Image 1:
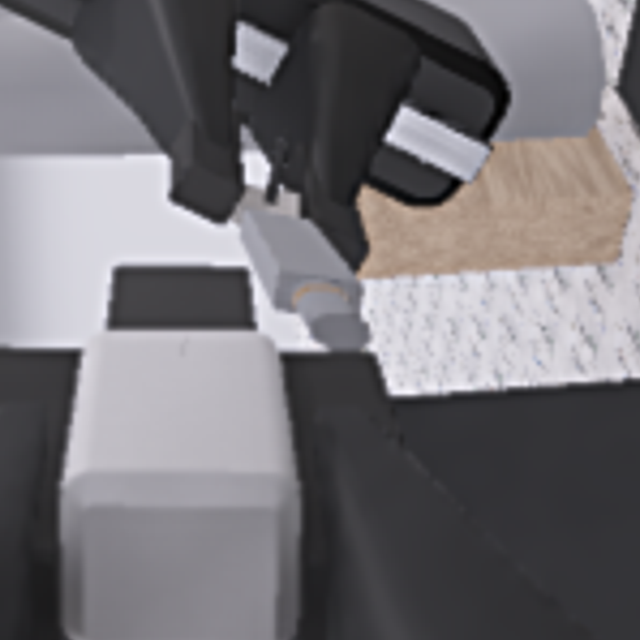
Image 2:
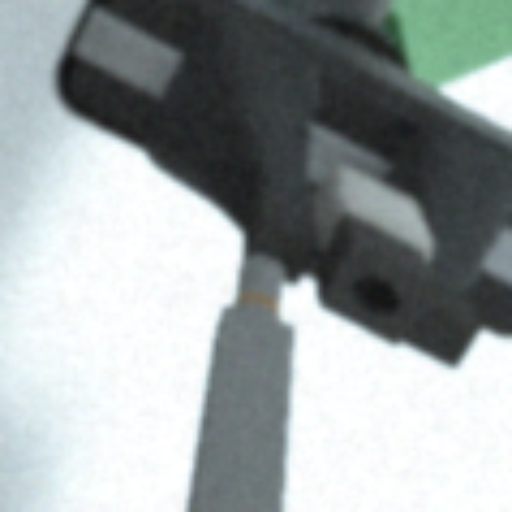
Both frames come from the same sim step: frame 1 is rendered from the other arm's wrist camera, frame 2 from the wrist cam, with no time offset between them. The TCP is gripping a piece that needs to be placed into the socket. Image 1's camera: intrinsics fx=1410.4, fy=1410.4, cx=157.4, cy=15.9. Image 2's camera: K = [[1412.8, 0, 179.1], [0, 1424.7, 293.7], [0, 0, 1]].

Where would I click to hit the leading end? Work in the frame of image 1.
(340, 332)

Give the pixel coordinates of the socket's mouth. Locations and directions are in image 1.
(181, 316)

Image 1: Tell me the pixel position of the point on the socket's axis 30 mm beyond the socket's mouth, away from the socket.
(181, 204)

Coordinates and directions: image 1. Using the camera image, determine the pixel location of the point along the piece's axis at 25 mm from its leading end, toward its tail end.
(305, 277)

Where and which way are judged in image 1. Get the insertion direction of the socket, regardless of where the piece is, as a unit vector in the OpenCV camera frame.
[-0.02, 0.22, -0.98]

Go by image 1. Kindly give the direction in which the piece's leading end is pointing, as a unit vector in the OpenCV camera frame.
[0.03, 0.03, -1.00]

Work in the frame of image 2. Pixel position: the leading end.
(261, 270)

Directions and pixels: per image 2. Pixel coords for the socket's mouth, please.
(376, 295)

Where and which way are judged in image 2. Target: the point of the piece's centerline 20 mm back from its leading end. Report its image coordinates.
(252, 350)

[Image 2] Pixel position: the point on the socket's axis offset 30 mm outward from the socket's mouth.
(396, 377)

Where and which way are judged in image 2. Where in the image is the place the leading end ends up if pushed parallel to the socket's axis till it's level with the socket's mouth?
(261, 262)

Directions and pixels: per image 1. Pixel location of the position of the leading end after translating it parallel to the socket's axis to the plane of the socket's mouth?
(344, 348)

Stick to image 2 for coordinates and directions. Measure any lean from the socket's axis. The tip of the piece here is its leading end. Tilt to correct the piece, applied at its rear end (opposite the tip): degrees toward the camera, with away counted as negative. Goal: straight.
10.6°

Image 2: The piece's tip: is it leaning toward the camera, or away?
toward

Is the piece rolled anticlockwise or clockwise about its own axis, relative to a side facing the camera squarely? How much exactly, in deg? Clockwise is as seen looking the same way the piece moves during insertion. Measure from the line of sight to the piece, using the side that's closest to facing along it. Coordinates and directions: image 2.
11.1° clockwise

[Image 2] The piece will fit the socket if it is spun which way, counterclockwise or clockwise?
clockwise

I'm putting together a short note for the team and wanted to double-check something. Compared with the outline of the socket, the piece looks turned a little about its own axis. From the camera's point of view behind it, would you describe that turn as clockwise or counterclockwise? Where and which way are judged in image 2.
Counterclockwise

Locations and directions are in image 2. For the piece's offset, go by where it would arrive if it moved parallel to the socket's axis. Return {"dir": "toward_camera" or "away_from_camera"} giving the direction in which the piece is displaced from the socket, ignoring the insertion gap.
{"dir": "toward_camera"}

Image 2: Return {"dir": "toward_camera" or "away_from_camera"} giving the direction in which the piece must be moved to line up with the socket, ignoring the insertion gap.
{"dir": "away_from_camera"}

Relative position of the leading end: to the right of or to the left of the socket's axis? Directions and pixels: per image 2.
left

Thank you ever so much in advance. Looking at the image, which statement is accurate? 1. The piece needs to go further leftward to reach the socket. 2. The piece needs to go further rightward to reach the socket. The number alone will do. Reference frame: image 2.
2

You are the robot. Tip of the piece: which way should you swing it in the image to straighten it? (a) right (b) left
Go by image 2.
b

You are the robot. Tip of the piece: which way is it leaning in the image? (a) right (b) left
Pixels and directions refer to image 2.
a

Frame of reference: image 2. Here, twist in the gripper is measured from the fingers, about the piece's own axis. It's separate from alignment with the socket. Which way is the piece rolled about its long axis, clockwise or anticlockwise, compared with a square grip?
clockwise

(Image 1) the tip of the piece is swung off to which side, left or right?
right
